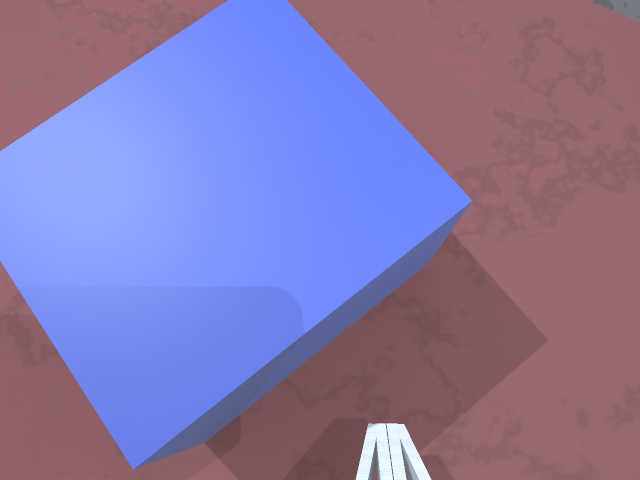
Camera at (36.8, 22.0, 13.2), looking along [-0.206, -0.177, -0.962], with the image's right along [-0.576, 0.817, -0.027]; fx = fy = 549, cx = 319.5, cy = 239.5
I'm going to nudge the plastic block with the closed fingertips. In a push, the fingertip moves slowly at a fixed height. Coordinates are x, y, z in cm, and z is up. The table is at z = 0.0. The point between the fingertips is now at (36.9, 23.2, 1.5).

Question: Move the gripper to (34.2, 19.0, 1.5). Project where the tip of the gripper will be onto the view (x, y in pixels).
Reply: (292, 217)

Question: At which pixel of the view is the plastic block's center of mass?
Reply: (231, 230)

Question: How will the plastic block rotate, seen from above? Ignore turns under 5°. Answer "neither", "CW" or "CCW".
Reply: CCW
